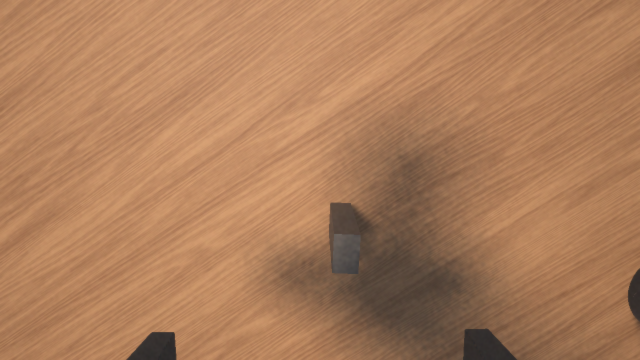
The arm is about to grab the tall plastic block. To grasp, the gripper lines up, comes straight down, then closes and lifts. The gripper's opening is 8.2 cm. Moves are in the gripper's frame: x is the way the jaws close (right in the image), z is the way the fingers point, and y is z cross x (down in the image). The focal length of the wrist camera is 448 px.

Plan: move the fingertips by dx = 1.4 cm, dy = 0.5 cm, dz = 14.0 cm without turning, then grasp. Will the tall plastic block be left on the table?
No
